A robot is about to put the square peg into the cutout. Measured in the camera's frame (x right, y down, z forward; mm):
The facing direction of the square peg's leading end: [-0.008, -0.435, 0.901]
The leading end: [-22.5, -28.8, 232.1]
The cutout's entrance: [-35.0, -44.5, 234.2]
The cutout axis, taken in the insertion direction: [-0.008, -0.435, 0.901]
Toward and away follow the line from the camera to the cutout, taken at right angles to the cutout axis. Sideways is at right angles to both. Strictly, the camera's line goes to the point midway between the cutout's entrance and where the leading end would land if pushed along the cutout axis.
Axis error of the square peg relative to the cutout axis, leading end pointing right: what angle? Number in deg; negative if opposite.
0.0
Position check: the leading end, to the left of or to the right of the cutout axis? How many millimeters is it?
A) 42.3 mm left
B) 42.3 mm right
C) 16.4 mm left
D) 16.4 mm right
D
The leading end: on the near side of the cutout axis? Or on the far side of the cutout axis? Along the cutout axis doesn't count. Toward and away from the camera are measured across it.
Far side
